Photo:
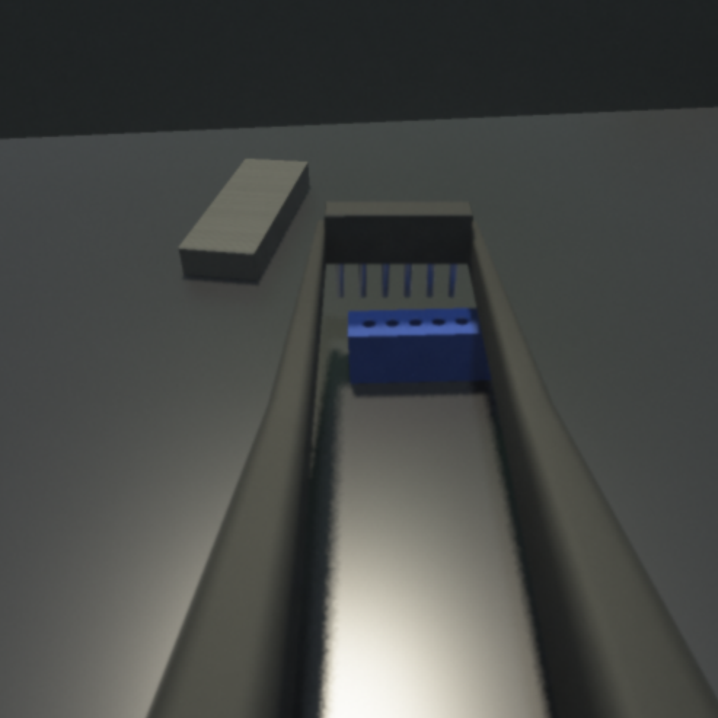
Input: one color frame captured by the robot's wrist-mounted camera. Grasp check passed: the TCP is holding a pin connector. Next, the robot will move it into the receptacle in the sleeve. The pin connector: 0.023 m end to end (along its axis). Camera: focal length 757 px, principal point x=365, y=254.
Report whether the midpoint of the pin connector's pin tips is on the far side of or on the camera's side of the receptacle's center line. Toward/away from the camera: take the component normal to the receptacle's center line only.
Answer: far side
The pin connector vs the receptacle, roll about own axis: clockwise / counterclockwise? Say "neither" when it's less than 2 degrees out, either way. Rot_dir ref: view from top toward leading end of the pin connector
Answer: neither
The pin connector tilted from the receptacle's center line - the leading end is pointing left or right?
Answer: left
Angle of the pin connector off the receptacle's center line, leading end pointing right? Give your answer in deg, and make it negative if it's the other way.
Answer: -2
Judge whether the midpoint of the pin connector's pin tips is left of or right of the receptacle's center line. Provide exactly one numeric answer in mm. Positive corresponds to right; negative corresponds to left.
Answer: -7
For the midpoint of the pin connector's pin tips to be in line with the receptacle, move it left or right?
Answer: right
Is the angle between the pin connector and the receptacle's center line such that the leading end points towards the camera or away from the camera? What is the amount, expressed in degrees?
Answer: 0 degrees
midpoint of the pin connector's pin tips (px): x=396, y=295
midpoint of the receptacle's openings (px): x=427, y=321
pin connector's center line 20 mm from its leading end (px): x=397, y=218
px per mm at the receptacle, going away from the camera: 2.8
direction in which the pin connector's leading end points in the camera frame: [0.00, 0.85, 0.52]
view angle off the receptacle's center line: 53 degrees
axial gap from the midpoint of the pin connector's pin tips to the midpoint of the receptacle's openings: 1 mm
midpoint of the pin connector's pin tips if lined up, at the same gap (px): x=427, y=319
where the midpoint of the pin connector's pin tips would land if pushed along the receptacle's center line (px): x=396, y=297
